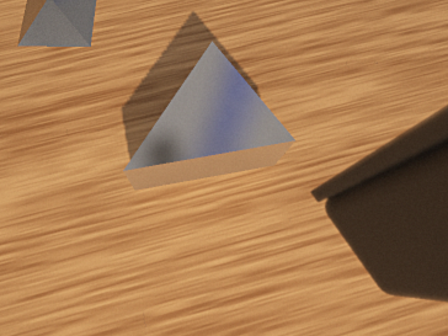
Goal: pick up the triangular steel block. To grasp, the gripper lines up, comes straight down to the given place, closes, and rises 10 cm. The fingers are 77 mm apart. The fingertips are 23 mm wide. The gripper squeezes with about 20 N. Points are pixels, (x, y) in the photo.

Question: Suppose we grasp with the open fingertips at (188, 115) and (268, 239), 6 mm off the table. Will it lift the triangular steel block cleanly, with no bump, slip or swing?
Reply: No.
